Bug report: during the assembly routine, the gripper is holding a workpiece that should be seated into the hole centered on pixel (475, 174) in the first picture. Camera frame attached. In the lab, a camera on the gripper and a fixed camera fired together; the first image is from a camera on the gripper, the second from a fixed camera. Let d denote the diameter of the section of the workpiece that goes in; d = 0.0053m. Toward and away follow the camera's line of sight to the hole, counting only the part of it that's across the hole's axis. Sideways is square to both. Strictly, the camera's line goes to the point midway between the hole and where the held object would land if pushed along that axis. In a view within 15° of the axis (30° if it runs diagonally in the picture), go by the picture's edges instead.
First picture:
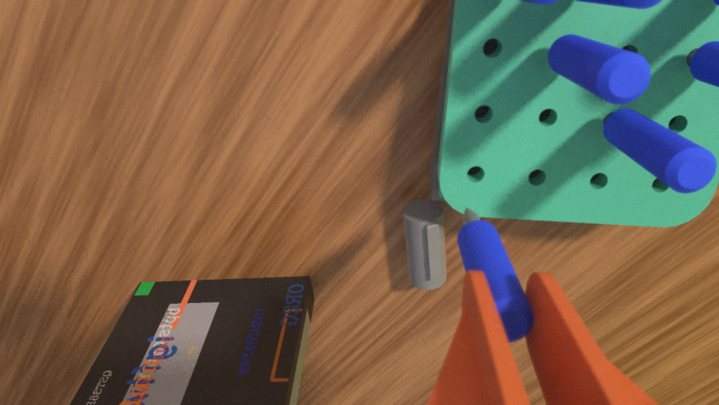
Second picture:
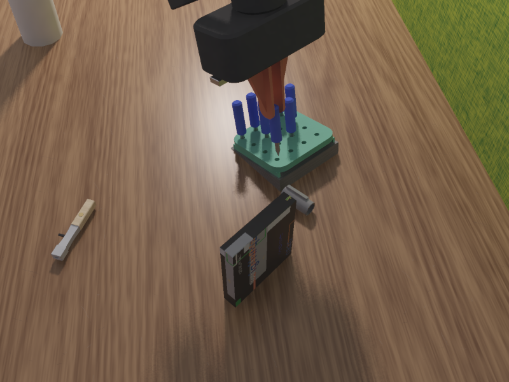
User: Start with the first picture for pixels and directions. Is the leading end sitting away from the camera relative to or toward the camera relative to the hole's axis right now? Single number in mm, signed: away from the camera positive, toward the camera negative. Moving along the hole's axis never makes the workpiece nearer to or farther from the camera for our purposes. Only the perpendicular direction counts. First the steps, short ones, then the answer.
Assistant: The first picture: leading end at [466, 208], hole at [475, 174]
The second picture: leading end at [278, 155], hole at [277, 159]
Let g be the gap along the axis, d the offset away from the first picture's camera, and s the offset to the right in the first picture
s ≈ -7.0 mm
In the first picture it looks 9.3 mm out along the axis: 0.37 g + 0.93 d + 0.05 s = 9.3
In the second picture it looks 3.8 mm out along the axis: 0.79 g - 0.27 d + 0.55 s = 3.8
Solving: g = 11.6 mm, d = 5.7 mm
Answer: +5.7
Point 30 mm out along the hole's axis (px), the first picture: [491, 208]
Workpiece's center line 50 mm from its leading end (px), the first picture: [495, 288]
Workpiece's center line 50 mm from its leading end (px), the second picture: [274, 118]
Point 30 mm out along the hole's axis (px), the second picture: [274, 138]
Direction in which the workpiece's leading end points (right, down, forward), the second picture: [0.12, 0.75, 0.66]
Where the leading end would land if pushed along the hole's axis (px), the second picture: [279, 163]
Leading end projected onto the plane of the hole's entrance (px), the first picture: [462, 195]
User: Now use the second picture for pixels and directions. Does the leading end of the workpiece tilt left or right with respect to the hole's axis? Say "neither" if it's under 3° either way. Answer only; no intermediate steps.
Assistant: neither
